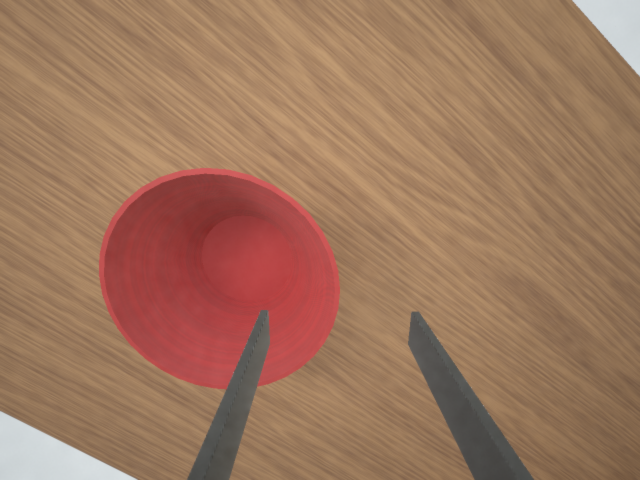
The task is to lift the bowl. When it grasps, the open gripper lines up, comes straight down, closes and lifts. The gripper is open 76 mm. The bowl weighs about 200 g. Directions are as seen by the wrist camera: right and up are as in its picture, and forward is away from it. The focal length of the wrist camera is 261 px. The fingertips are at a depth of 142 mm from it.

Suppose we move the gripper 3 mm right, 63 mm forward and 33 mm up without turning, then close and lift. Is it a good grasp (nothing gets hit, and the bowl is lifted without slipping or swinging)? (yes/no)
no

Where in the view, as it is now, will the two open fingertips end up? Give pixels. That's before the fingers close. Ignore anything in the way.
[288, 257] and [385, 258]

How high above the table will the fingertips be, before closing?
44 mm

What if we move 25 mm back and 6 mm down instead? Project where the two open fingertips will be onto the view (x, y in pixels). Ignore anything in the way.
[258, 358] and [428, 359]

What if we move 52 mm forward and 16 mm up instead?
[282, 282] and [385, 283]

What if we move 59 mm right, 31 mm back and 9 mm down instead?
[393, 371] and [572, 373]

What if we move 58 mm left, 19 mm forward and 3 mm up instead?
[181, 312] and [304, 313]

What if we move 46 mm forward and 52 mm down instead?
[281, 377] and [387, 378]

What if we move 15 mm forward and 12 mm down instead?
[274, 338] and [400, 339]

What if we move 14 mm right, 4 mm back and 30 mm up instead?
[294, 272] and [438, 273]

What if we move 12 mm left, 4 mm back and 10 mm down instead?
[246, 349] and [390, 350]
